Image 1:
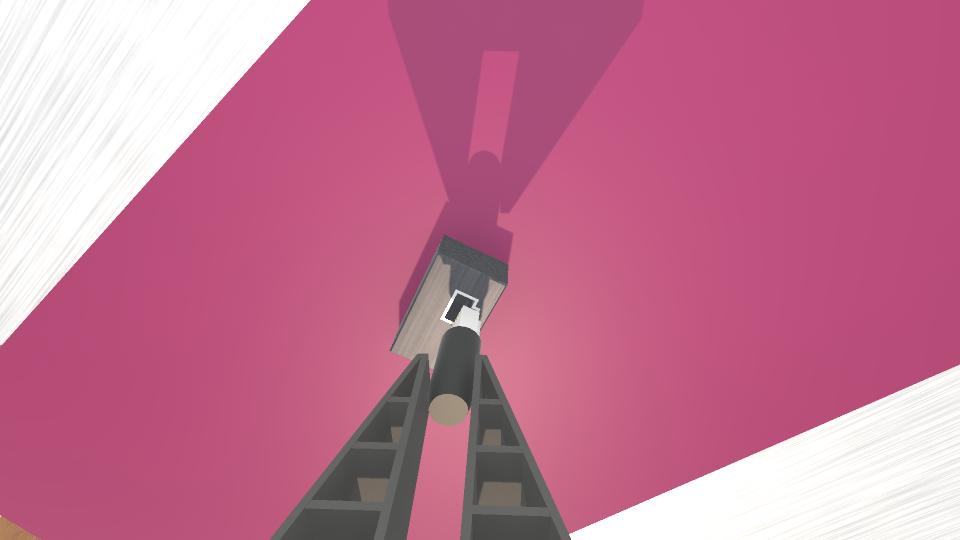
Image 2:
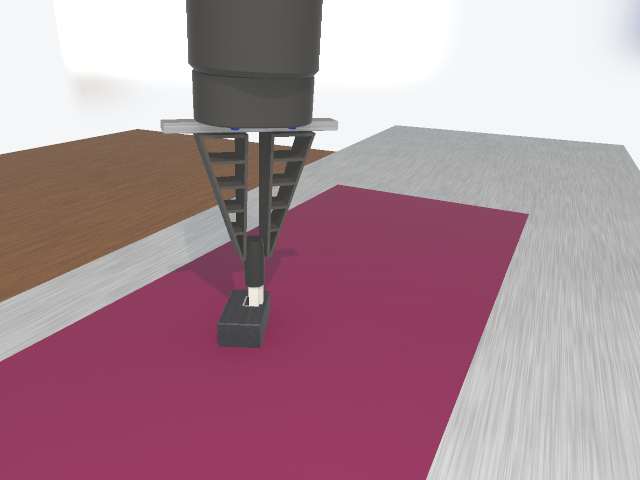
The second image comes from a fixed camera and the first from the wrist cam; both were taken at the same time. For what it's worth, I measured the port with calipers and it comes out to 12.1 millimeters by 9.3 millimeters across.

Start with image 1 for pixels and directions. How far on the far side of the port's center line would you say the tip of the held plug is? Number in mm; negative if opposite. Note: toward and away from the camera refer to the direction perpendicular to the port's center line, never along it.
+4
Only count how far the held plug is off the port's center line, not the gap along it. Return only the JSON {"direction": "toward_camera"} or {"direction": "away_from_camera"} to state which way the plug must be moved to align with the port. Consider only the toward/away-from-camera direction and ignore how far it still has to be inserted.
{"direction": "toward_camera"}
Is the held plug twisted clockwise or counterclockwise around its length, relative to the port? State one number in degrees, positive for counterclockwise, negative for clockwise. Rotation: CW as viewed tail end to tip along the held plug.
0
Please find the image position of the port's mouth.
x=459, y=309
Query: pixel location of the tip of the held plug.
x=464, y=320
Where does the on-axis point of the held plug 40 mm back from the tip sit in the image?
x=451, y=392
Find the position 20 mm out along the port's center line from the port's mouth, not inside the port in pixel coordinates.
x=452, y=340
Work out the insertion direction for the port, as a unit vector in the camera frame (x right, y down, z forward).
[0.07, -0.44, 0.90]
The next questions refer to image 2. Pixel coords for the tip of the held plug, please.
x=255, y=302
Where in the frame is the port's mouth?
x=250, y=301
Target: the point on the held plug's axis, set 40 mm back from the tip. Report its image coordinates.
x=253, y=249
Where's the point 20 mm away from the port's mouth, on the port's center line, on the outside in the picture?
x=249, y=275
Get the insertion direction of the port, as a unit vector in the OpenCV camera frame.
[-0.02, 0.93, 0.37]
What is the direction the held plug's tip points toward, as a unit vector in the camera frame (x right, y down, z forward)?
[-0.02, 0.93, 0.37]
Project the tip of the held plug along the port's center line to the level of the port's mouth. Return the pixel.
x=255, y=303
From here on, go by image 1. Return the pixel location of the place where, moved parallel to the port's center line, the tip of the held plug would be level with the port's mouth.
x=465, y=319
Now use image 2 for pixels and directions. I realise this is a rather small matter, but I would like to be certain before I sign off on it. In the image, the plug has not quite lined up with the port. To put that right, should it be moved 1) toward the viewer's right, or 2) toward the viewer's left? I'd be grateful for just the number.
2
